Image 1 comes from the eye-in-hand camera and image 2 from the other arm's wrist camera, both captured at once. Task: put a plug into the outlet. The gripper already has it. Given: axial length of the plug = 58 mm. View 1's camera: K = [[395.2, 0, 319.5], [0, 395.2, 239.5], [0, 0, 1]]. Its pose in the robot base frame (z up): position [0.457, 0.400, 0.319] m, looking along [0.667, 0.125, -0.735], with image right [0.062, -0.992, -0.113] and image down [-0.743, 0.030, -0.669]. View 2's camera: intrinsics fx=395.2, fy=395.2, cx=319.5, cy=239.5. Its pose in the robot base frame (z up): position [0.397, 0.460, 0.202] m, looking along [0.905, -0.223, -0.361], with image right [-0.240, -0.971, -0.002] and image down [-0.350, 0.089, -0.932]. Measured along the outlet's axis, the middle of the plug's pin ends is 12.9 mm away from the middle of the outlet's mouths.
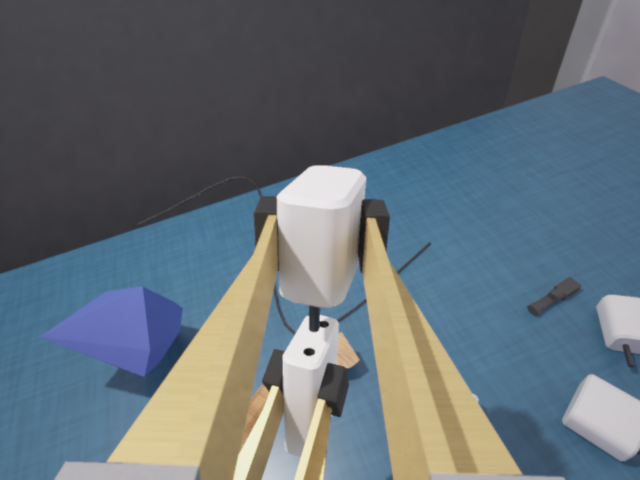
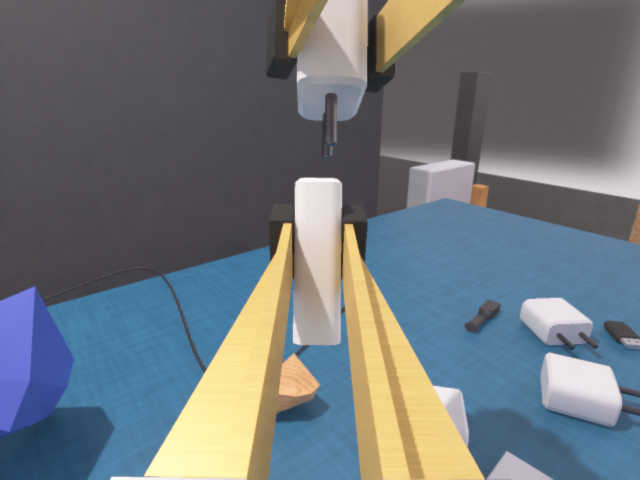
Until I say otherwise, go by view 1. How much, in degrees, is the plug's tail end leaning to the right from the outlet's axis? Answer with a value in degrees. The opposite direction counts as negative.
0

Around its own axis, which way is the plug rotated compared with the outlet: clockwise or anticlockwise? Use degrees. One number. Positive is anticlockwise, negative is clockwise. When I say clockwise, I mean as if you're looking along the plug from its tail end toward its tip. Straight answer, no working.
2

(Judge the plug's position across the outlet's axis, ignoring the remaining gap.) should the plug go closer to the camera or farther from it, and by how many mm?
farther from the camera, 1.8 mm

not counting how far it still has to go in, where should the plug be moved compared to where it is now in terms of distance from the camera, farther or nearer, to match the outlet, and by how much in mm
farther, 1.8 mm
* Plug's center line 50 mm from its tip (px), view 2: (330, 20)
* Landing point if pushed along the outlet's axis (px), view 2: (328, 185)
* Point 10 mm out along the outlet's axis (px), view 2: (323, 159)

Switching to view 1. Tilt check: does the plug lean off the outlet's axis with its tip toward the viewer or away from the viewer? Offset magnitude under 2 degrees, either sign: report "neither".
neither
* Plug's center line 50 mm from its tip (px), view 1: (324, 201)

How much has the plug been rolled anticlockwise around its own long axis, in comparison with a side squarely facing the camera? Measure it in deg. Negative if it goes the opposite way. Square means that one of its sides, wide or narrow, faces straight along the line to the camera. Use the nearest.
-15
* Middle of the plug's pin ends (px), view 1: (320, 315)
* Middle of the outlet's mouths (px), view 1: (316, 337)
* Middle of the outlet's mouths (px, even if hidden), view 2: (323, 186)

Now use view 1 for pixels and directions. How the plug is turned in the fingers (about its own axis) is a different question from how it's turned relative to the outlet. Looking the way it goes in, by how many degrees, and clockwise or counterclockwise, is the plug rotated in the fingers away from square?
It's rotated 15° clockwise away from square.
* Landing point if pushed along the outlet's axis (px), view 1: (320, 340)
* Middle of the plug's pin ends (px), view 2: (328, 151)

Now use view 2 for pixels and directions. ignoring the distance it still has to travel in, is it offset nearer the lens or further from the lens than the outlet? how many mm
nearer the lens, 1.3 mm

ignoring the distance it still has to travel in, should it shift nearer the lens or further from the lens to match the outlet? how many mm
further from the lens, 1.3 mm

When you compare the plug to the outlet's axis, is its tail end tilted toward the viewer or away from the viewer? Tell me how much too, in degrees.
0 degrees

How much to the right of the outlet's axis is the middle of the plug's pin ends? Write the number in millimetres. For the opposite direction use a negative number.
2.0

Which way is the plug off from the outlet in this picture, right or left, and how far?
Right, 2.0 mm
